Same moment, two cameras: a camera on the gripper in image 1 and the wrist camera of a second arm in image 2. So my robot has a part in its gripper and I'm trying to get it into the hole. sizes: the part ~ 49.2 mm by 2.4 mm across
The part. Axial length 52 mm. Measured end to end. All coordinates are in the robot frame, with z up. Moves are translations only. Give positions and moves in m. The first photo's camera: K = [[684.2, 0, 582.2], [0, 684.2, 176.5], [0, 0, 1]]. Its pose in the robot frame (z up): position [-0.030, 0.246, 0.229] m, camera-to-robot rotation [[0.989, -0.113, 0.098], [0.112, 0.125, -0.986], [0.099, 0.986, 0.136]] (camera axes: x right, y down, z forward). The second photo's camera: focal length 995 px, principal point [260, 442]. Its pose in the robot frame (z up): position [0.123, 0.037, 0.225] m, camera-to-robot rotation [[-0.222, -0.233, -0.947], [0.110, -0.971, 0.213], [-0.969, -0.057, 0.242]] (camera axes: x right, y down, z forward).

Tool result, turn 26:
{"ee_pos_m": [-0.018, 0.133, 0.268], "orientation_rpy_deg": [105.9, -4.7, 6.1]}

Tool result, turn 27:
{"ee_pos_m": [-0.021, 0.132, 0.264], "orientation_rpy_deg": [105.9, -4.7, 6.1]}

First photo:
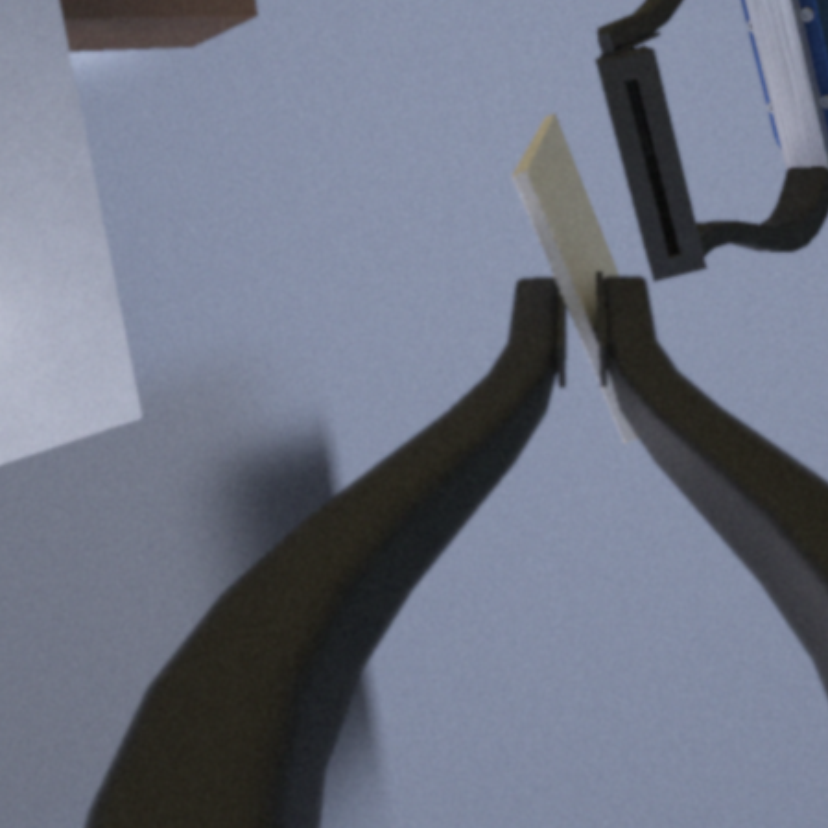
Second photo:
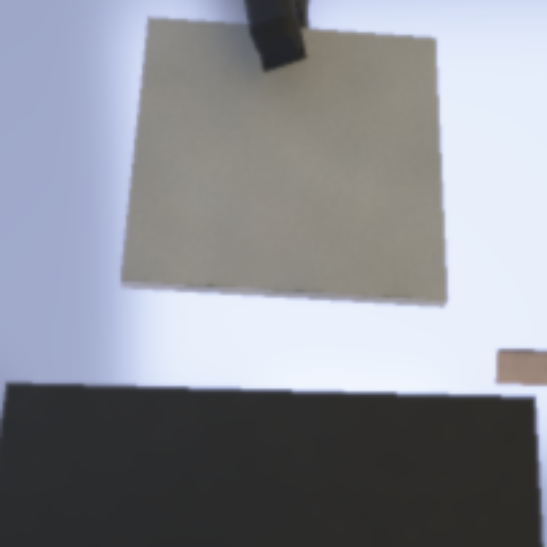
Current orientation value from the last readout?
[105.9, -4.7, 6.1]

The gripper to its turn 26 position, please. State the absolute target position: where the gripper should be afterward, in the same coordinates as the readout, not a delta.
[-0.018, 0.133, 0.268]

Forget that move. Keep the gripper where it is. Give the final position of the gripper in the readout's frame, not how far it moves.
[-0.021, 0.132, 0.264]
